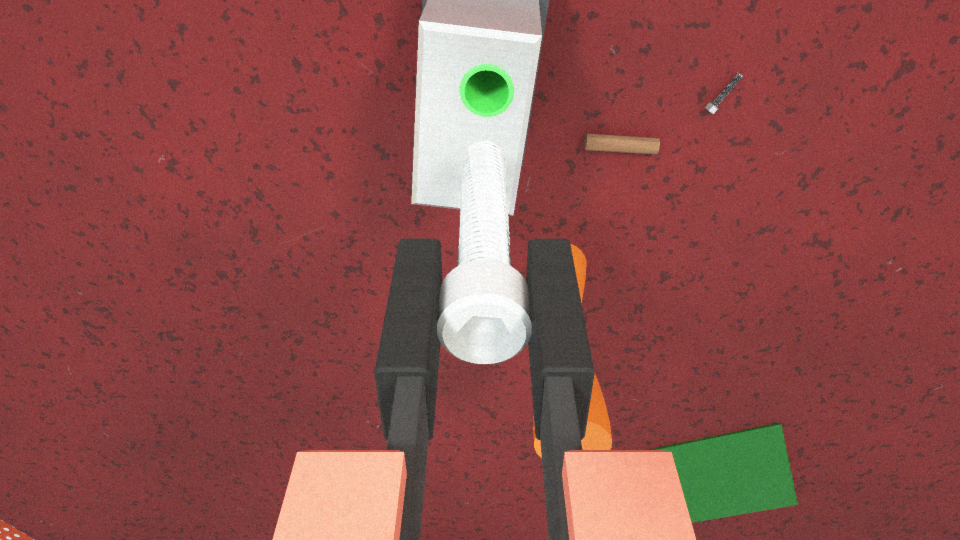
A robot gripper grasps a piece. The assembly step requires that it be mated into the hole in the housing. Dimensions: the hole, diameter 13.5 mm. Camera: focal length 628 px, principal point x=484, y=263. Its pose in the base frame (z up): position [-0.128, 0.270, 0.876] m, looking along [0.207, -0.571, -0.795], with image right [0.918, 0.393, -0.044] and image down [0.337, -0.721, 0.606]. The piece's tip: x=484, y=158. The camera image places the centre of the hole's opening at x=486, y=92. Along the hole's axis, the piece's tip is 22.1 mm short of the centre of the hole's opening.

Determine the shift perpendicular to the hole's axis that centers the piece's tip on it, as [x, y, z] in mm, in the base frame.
[-4.5, 9.8, 0.0]
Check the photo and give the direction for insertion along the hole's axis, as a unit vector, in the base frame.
[0.00, 0.00, -1.00]
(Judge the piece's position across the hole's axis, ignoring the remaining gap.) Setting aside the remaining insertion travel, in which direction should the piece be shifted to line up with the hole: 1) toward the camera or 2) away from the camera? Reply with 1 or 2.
1
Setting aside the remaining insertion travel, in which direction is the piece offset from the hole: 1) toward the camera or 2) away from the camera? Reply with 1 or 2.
2
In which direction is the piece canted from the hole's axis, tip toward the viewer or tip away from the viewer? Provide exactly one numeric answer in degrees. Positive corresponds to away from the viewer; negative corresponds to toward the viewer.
0
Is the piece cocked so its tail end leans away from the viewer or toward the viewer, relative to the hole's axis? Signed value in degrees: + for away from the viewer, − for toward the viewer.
0
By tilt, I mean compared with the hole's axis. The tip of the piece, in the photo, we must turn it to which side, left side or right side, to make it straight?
right
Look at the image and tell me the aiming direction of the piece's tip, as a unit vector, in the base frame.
[-0.04, -0.02, -1.00]
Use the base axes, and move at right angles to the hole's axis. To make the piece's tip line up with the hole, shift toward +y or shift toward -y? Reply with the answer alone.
+y
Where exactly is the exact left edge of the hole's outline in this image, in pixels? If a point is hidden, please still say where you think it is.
x=464, y=89
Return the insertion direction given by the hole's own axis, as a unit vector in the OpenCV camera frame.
[0.04, -0.61, 0.79]
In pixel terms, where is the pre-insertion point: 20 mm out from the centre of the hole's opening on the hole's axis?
x=483, y=120
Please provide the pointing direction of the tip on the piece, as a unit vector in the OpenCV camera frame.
[0.00, -0.60, 0.80]
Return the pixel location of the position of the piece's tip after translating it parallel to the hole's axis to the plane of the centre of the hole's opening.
x=487, y=125
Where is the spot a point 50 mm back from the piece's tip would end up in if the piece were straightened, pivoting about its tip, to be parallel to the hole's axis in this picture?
x=474, y=265
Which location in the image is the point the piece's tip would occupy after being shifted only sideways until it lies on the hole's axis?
x=483, y=123
